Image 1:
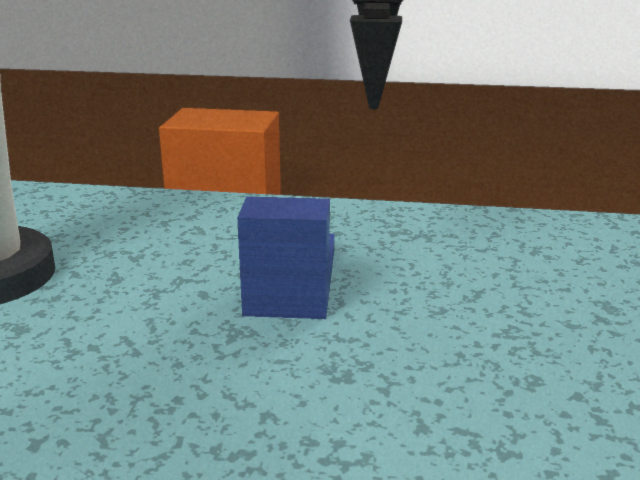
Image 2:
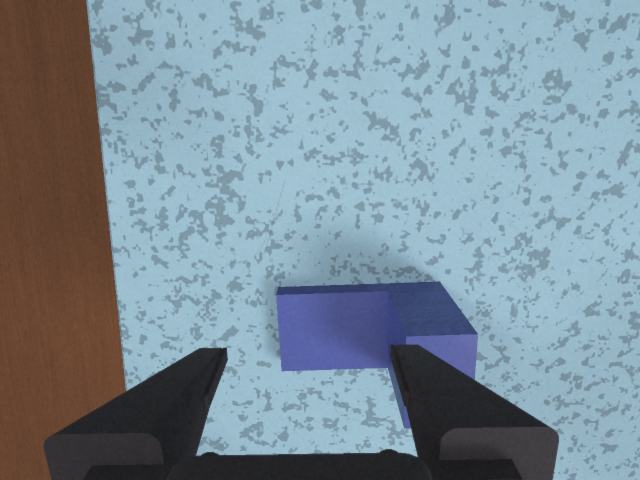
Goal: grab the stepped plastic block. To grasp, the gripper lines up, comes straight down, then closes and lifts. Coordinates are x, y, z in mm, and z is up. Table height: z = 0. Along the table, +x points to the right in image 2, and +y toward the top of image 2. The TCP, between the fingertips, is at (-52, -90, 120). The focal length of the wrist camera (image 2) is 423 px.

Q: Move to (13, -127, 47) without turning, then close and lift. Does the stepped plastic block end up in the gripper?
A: Yes.
